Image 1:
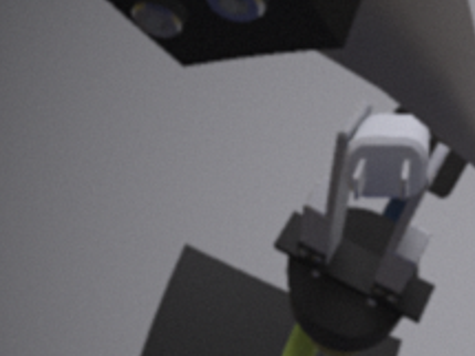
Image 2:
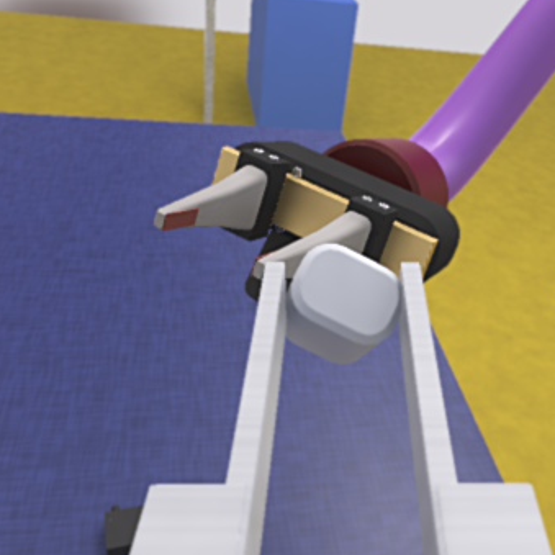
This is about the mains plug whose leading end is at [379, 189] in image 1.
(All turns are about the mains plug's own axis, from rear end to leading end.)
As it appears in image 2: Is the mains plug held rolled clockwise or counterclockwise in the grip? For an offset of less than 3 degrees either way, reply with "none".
clockwise
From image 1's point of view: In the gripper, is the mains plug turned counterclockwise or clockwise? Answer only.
counterclockwise
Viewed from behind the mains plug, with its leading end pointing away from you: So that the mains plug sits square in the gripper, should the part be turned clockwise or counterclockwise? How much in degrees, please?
counterclockwise, 25 degrees
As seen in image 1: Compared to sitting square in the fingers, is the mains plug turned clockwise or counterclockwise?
counterclockwise
